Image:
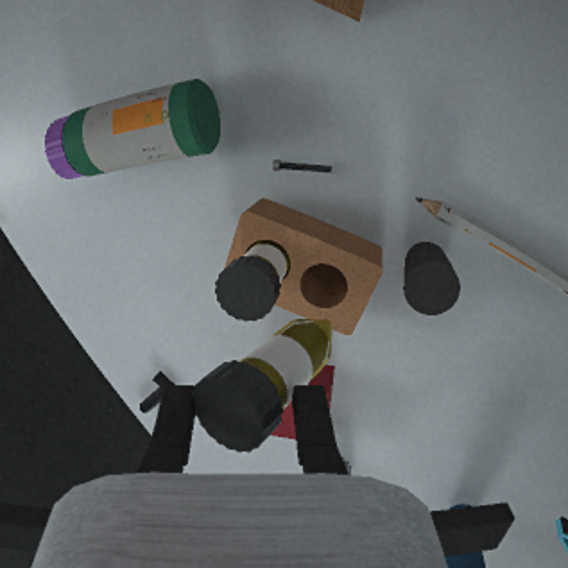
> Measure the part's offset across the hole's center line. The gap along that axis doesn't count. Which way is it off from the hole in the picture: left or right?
Right

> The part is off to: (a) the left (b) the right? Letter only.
b

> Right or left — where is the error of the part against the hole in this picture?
Right

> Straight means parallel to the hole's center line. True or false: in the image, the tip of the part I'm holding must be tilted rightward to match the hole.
False
